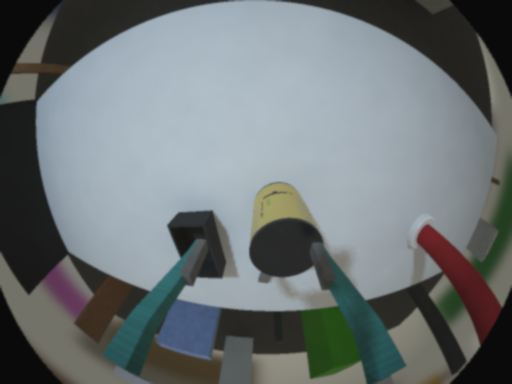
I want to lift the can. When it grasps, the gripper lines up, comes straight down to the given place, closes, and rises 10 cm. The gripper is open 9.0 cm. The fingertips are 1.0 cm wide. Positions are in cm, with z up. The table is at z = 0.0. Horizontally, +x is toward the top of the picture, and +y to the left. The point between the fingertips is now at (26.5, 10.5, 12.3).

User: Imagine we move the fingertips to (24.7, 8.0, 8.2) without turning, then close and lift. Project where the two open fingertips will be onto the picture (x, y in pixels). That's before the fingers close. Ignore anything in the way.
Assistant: (241, 236) and (320, 236)

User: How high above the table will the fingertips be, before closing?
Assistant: 8.2 cm

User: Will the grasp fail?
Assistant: No

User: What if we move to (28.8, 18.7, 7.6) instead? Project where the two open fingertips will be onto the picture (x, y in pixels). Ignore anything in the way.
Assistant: (153, 197) and (224, 201)

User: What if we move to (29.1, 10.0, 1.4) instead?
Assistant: (231, 180) and (296, 181)

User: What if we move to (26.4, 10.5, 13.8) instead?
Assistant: (202, 256) and (314, 260)

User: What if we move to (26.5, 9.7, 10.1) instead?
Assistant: (220, 232) and (312, 234)
